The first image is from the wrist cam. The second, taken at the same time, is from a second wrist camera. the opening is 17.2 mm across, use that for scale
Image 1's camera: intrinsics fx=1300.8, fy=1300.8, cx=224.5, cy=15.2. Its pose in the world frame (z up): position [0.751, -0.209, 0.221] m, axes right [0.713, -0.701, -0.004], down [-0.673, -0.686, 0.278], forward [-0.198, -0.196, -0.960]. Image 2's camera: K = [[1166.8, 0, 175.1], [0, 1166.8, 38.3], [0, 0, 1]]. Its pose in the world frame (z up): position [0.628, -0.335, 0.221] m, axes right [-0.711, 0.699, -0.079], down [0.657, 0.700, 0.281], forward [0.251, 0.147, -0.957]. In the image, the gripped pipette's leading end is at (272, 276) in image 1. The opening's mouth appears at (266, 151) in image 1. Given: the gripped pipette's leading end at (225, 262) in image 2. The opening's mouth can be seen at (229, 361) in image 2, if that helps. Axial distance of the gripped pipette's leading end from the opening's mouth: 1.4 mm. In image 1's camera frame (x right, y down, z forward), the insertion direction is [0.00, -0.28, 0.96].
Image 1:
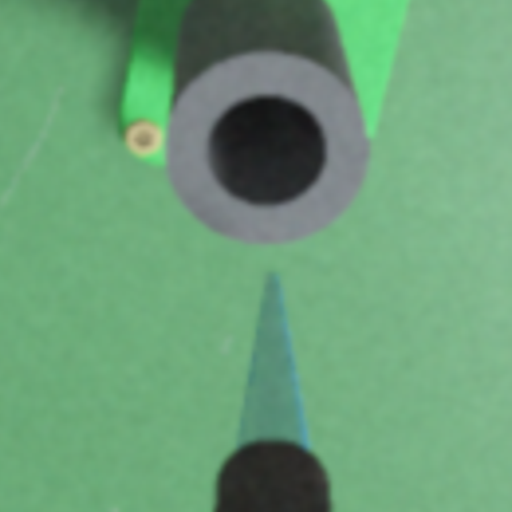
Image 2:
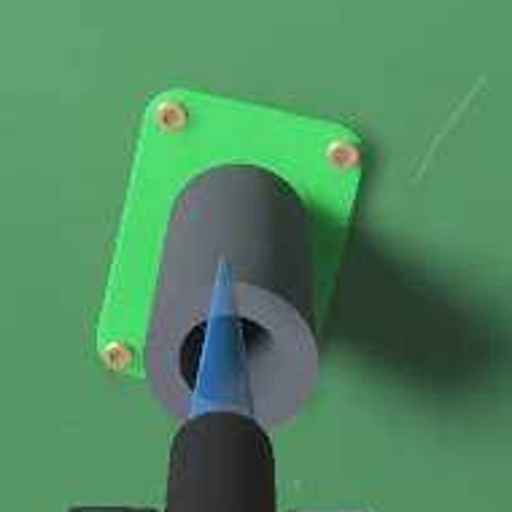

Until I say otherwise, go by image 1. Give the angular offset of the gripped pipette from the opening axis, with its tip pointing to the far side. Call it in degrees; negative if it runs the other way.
1
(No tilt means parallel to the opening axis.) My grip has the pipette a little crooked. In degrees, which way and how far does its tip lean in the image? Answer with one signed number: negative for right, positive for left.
-2°
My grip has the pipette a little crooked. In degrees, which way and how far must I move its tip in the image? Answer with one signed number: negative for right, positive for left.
2°
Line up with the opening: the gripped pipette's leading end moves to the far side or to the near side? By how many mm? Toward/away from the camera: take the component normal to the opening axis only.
18.9 mm to the near side
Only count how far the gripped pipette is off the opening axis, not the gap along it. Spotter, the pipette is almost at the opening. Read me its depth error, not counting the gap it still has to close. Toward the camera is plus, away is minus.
-18.9 mm
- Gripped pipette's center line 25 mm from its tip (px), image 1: (272, 368)
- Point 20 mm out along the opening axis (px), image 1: (271, 210)
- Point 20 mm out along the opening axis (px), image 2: (225, 434)
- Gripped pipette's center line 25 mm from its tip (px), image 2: (223, 346)
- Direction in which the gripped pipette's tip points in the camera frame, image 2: [0.05, -0.29, 0.96]
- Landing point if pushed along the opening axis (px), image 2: (225, 257)
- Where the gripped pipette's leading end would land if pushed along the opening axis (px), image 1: (271, 272)
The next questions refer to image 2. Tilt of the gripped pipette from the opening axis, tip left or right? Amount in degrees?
2° left
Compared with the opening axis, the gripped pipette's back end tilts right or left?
Right
